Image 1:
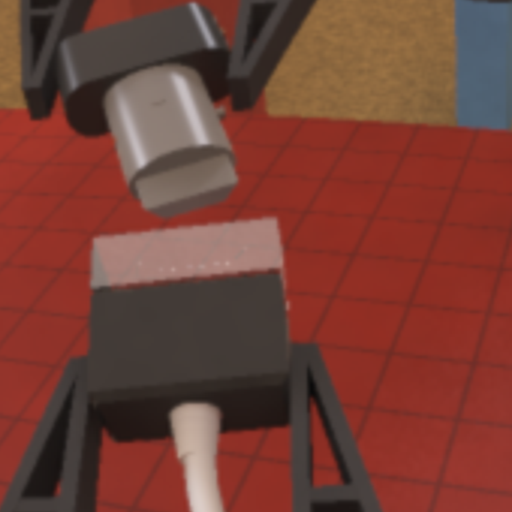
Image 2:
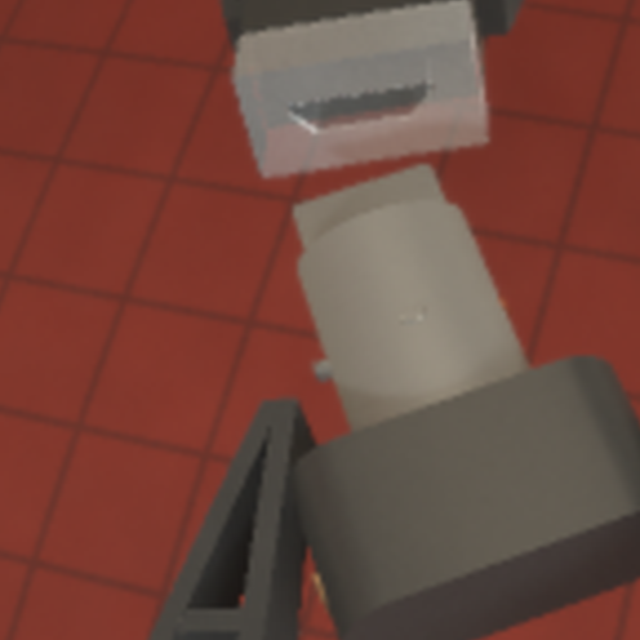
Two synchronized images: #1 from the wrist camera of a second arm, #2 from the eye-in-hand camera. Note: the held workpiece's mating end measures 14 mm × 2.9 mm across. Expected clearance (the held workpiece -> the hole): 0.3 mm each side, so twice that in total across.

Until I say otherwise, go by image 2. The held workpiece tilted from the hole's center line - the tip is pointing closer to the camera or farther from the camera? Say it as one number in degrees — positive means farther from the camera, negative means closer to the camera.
-6

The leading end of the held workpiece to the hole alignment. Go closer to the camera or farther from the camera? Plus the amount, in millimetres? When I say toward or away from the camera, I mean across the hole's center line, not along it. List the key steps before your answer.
Image 2: tip at (362, 193), hole at (362, 110)
Image 1: tip at (193, 202), hole at (191, 257)
Let g be the gap along the axis, d the offset away from image 2's camera, and s the offset to the right in image 2
s ≈ 0.4 mm
In image 2 it looks 8.0 mm out along the axis: 0.57 g + 0.82 d = 8.0
In image 1 it looks 7.7 mm out along the axis: 0.8 g - 0.56 d - 0.22 s = 7.7
Solving: g = 11.1 mm, d = 2.0 mm
=> 2.0 mm closer
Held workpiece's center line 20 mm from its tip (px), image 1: (164, 126)
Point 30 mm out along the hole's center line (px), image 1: (190, 100)
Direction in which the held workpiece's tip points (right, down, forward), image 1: [0.36, 0.71, -0.61]
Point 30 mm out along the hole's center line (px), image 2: (354, 309)
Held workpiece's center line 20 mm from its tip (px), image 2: (420, 346)
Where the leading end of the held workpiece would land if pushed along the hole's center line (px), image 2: (365, 126)
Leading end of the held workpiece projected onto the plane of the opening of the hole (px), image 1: (194, 266)
